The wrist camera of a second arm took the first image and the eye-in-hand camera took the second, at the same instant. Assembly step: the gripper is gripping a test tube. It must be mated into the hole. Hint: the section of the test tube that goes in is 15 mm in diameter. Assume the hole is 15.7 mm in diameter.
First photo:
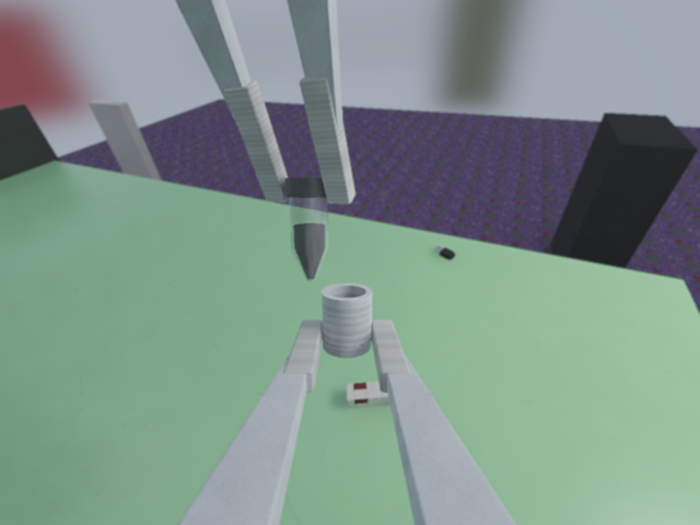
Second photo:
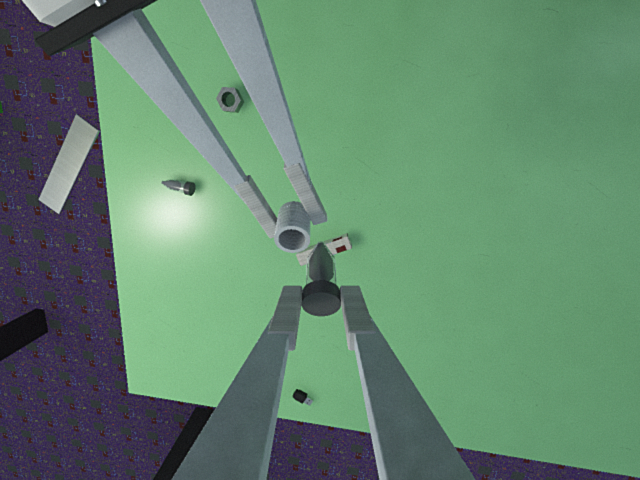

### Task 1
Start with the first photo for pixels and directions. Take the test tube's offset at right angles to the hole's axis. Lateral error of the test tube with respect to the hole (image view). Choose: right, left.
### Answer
Left
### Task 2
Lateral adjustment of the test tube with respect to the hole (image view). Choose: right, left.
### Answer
Right
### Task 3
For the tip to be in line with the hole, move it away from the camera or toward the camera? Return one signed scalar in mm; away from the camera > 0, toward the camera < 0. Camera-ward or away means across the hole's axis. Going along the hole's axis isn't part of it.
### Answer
-6.9
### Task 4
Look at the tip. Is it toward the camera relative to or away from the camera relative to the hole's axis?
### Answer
away
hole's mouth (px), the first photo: (346, 291)
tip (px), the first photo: (310, 280)
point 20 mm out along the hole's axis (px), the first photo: (346, 242)
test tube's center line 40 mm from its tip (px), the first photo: (308, 182)
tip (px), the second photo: (320, 243)
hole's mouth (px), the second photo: (292, 239)
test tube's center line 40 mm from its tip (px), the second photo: (321, 302)
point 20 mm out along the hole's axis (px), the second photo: (289, 265)
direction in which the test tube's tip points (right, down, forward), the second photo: [0.01, -0.65, 0.76]
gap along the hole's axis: 2.8 mm
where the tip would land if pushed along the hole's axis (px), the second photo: (320, 240)
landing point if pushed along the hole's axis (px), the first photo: (310, 286)
